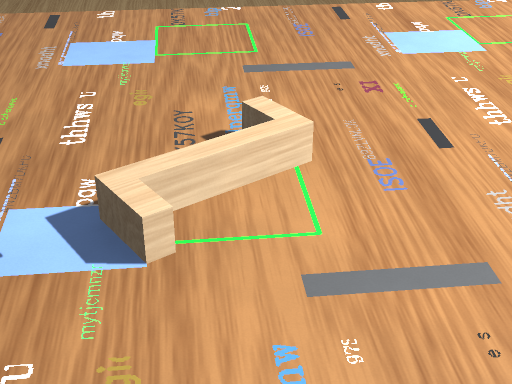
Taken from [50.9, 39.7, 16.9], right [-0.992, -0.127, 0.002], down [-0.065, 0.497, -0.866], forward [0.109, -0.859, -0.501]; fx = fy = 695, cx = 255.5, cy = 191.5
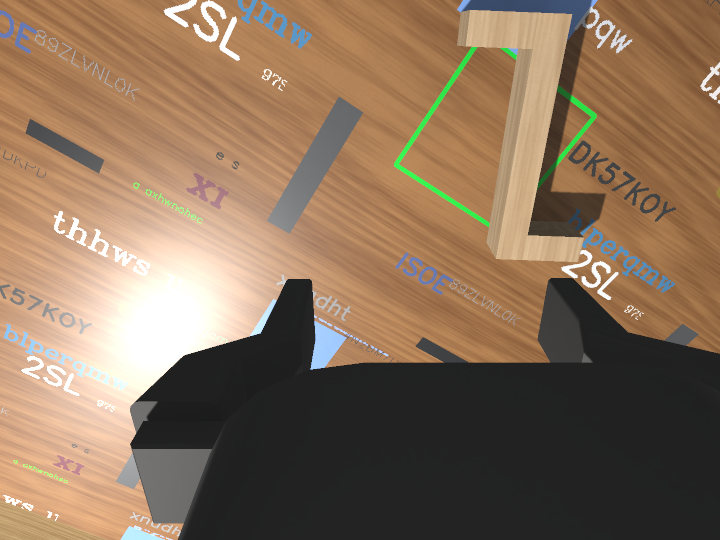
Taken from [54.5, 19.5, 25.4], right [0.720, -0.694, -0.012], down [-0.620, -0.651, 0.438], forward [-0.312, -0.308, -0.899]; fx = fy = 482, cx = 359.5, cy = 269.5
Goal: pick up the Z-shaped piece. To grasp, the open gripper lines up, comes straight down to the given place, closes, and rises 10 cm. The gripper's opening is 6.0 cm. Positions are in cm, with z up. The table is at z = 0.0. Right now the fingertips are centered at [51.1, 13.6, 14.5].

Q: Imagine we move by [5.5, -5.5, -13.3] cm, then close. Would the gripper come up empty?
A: No.

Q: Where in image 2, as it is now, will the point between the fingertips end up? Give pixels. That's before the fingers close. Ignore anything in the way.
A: [549, 180]

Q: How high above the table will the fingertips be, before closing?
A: 1.1 cm

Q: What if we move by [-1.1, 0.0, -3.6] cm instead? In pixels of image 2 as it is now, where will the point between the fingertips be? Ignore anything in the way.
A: [390, 276]

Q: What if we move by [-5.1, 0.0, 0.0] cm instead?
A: [295, 413]

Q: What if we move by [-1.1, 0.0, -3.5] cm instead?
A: [390, 277]

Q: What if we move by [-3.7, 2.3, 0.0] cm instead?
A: [269, 337]

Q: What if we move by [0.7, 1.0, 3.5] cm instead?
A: [443, 350]

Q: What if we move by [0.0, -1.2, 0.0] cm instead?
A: [454, 338]

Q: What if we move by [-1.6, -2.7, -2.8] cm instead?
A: [434, 345]

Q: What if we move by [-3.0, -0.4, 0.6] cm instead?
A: [356, 397]
